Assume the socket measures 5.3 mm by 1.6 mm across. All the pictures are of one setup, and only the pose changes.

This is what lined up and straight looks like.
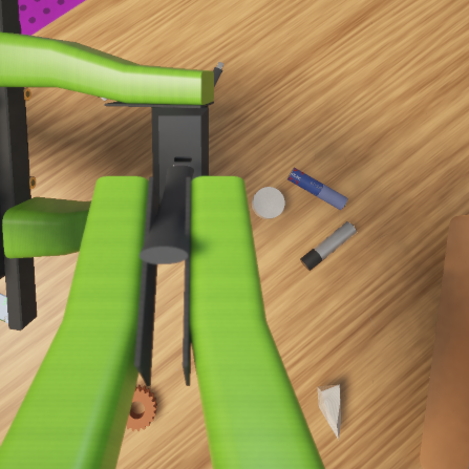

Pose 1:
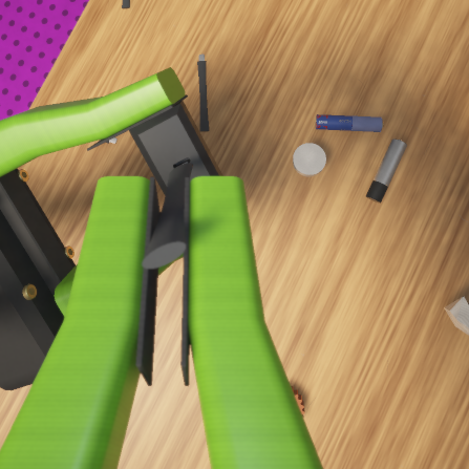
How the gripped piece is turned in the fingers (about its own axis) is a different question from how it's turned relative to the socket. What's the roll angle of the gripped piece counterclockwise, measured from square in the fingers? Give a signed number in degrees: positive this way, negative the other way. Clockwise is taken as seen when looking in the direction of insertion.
28
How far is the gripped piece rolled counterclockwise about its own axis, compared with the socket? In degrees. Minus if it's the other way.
0
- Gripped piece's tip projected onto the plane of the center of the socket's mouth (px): (182, 163)

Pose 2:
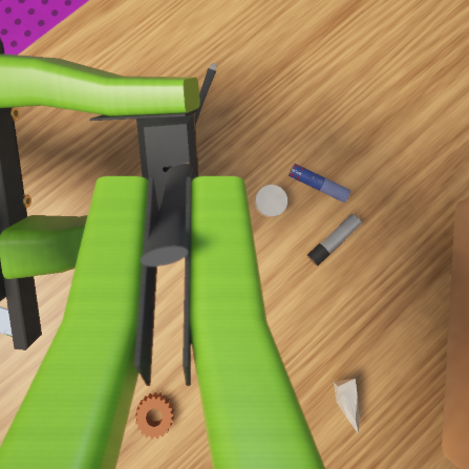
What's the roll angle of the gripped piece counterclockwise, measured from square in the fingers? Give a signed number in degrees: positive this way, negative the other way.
13
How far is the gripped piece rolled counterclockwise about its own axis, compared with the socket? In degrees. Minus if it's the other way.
9
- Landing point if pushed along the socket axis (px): (182, 159)

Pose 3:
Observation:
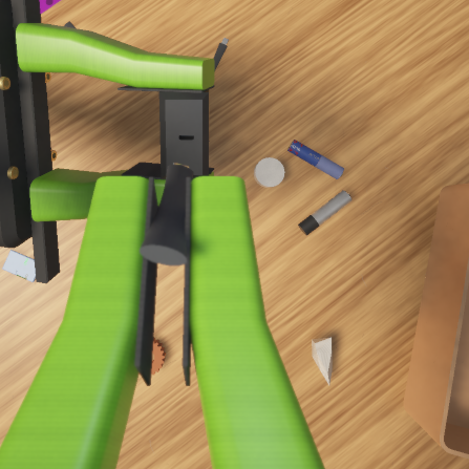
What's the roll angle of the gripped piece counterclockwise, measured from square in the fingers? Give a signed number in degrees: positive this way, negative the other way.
-15
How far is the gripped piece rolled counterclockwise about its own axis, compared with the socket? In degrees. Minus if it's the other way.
-15
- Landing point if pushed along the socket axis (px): (186, 140)

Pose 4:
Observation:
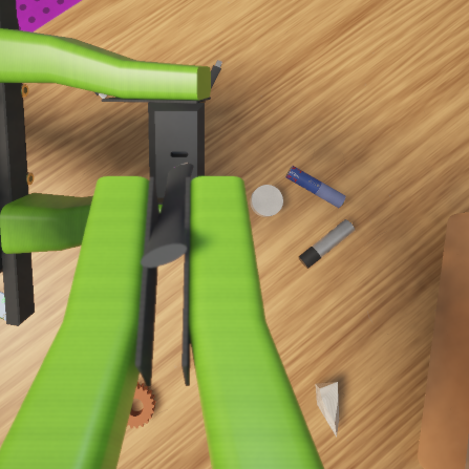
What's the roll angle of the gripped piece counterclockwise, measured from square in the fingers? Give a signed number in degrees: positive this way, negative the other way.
21
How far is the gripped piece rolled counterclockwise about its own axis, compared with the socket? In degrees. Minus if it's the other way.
21
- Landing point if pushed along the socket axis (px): (183, 159)

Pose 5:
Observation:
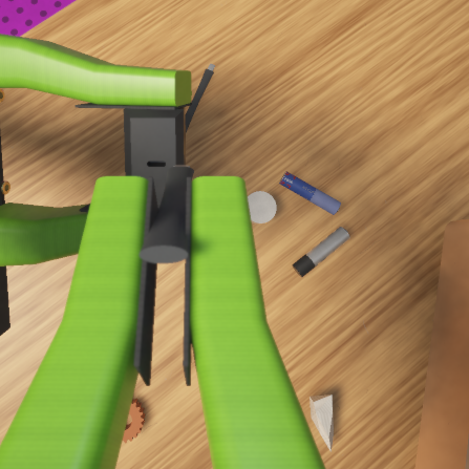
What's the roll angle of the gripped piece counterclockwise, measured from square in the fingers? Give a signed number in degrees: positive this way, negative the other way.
0
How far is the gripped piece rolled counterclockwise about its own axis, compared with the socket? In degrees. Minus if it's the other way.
0
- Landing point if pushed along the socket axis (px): (181, 165)

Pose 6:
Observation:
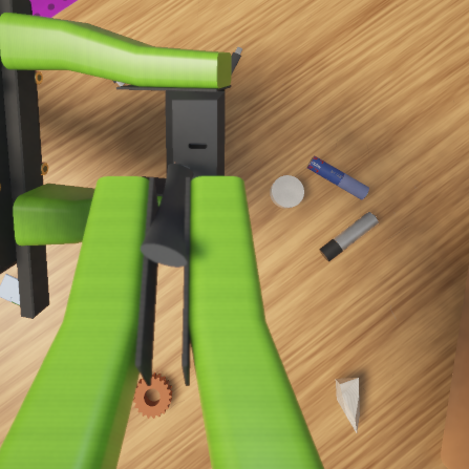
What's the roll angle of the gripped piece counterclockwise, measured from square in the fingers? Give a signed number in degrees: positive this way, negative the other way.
-21
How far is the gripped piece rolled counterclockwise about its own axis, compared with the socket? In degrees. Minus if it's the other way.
-21
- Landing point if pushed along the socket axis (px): (182, 163)
